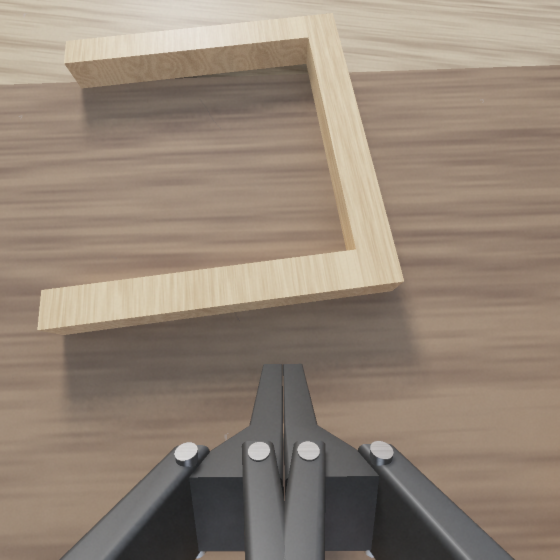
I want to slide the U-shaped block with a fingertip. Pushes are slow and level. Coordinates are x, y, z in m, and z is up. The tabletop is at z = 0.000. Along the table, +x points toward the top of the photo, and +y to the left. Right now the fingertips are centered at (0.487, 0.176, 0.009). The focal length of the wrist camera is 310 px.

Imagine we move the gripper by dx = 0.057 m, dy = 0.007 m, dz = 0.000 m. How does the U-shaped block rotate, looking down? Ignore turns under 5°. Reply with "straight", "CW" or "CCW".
straight
